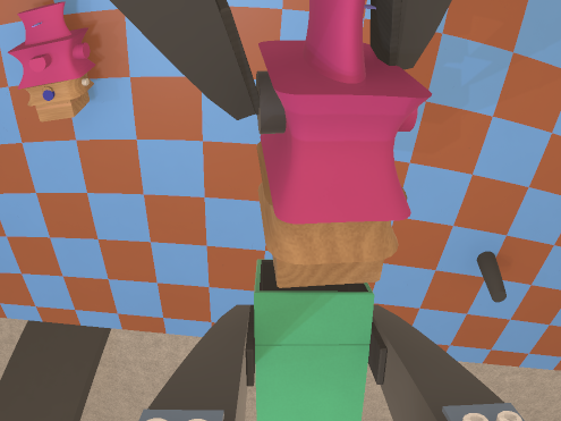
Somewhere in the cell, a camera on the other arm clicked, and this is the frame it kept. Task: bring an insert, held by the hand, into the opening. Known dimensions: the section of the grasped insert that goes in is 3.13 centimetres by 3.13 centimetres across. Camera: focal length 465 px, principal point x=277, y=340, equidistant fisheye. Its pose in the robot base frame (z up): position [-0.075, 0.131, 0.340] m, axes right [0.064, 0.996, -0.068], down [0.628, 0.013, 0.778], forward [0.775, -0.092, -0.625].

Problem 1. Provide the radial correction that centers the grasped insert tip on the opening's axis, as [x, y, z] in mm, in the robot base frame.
[2.4, -3.2, -5.4]

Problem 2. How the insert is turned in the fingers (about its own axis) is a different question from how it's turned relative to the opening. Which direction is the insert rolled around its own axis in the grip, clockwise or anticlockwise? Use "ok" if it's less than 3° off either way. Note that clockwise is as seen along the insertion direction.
clockwise

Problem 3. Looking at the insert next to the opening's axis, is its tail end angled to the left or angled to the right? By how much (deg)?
right, 1°

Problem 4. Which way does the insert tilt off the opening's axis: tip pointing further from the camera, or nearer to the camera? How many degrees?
further, 21°

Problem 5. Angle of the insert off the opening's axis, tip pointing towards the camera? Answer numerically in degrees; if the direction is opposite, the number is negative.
-21

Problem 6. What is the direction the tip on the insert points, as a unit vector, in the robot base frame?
[1.00, -0.06, 0.06]

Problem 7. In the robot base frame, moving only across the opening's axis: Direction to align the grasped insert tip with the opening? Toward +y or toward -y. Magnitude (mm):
-y, 3.2 mm

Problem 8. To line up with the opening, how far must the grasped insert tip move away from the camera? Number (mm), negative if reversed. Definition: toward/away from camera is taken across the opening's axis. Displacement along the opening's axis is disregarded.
5.9

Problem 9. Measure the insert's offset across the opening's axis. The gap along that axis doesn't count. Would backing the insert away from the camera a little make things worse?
No

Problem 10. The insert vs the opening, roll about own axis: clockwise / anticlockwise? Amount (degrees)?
anticlockwise, 5°

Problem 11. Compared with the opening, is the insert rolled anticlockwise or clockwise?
anticlockwise

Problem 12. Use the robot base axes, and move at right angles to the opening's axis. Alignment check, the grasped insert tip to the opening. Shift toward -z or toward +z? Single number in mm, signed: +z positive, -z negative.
-5.4

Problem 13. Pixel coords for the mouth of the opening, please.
x=310, y=274

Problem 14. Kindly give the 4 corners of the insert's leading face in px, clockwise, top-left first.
x=270, y=231, x=354, y=227, x=376, y=282, x=279, y=288

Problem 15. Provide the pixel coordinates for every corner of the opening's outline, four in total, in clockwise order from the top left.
x=262, y=260, x=349, y=260, x=366, y=290, x=261, y=290

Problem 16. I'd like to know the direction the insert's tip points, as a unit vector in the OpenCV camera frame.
[0.00, 0.67, 0.74]

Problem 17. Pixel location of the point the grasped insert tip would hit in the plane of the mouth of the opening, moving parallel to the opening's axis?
x=319, y=279
